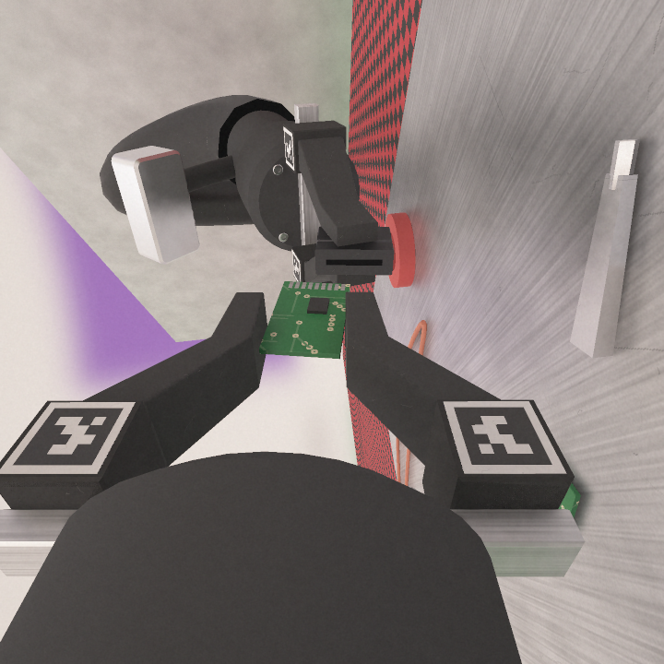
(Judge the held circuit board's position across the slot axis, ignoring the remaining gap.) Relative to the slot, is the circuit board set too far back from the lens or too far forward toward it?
Too far forward toward the lens, 7.2 mm.
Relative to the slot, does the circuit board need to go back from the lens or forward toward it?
Back from the lens, 7.2 mm.
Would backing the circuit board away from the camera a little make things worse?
No
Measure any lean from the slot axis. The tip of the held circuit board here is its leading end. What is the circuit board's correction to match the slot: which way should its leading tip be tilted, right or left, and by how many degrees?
Left, 4 degrees
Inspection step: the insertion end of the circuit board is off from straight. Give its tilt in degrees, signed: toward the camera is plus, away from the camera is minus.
2°
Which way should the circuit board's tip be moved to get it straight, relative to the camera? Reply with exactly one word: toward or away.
away
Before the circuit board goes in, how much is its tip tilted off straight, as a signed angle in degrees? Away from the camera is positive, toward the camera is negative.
-2°
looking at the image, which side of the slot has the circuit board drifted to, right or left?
left
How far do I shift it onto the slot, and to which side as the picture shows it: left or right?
12.1 mm to the right
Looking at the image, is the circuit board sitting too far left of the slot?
Yes
